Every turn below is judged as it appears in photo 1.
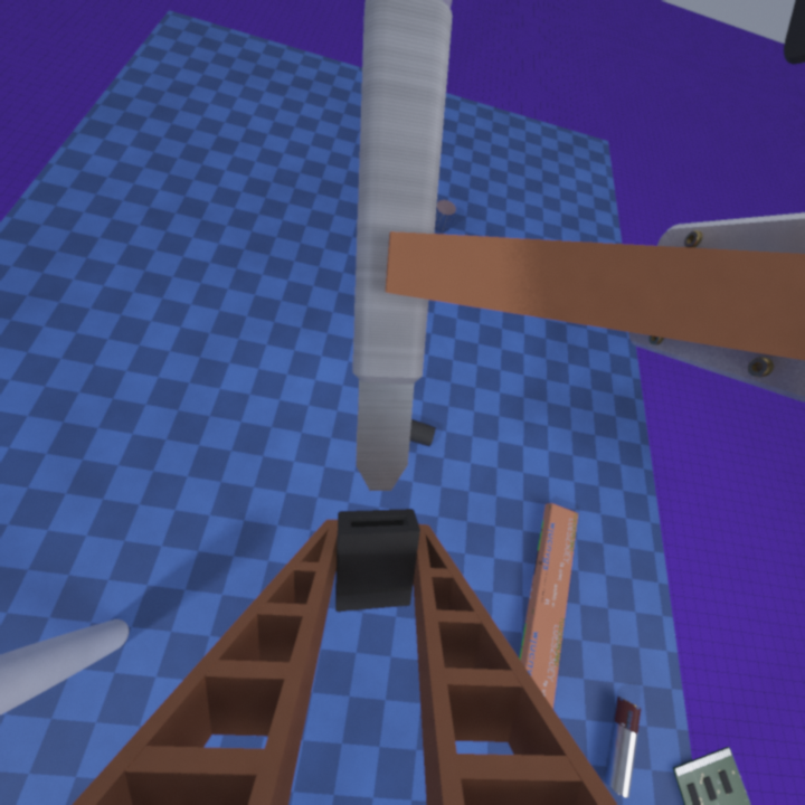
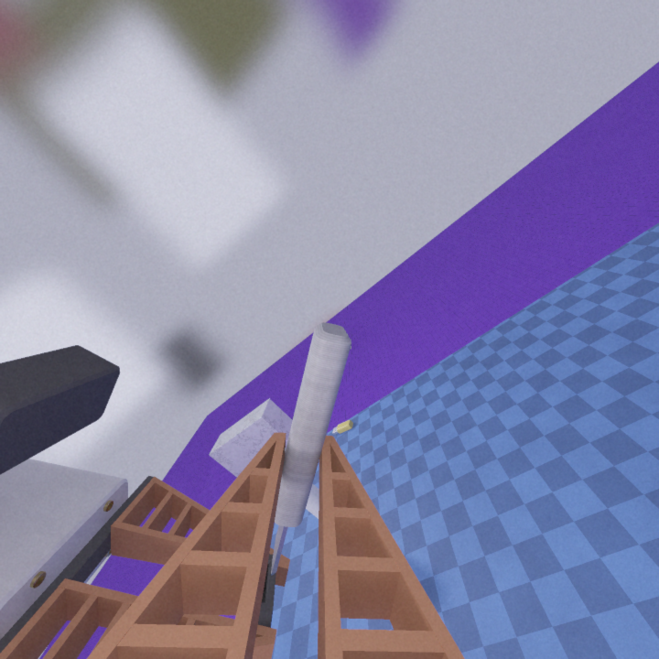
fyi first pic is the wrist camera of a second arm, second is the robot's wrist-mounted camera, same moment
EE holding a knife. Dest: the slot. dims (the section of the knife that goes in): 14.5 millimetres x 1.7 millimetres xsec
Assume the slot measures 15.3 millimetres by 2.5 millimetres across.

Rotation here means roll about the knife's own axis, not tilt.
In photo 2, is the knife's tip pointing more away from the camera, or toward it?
away
